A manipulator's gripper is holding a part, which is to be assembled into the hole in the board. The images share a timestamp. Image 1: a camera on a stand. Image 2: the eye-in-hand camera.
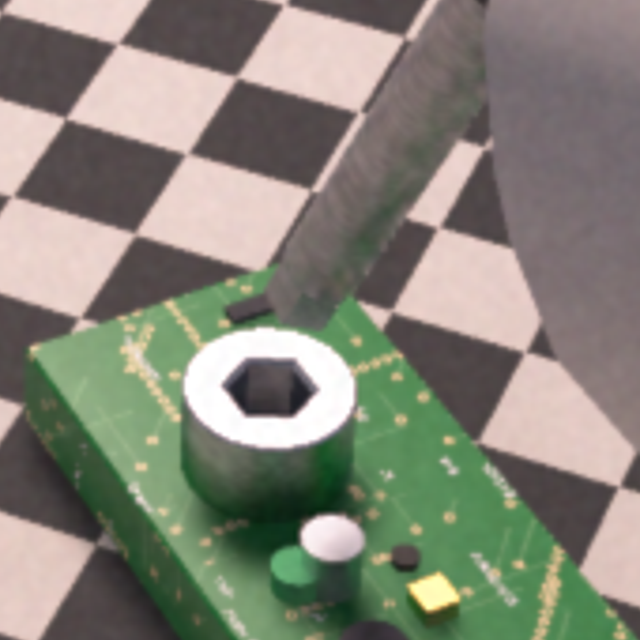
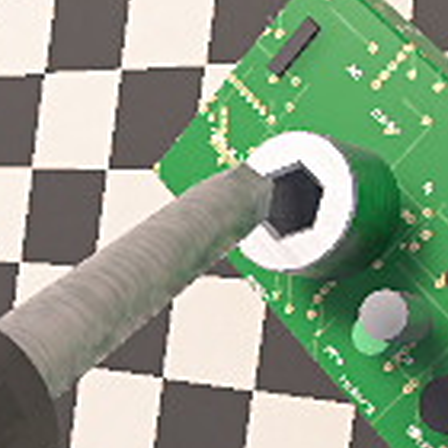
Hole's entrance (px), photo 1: (270, 387)
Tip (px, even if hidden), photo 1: (302, 297)
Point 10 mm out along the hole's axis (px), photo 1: (273, 320)
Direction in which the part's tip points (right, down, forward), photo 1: [-0.11, 0.44, 0.89]
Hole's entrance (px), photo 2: (288, 201)
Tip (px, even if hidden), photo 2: (241, 195)
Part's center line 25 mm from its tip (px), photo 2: (181, 241)
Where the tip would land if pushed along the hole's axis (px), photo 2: (310, 211)
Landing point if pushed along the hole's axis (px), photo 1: (296, 404)
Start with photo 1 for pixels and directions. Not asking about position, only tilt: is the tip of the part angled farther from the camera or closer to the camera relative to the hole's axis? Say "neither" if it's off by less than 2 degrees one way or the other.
Farther
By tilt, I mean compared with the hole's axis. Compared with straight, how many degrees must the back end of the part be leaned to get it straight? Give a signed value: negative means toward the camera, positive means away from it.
+25°
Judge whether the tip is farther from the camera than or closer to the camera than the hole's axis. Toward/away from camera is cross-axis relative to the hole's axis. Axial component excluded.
Closer
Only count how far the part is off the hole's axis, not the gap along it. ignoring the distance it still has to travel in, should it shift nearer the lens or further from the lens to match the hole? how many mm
further from the lens, 2 mm
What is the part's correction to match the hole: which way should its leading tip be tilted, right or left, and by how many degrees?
Right, 12 degrees
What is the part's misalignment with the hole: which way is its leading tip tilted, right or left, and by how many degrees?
Left, 12 degrees
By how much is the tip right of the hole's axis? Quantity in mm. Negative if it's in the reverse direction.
+3
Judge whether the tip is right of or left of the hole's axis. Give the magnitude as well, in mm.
3 mm right
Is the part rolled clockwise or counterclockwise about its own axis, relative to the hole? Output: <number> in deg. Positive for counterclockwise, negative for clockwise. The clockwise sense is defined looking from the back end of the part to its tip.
+1
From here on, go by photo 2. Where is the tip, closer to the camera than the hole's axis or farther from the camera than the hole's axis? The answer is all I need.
Closer
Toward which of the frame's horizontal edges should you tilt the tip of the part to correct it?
Toward the bottom edge
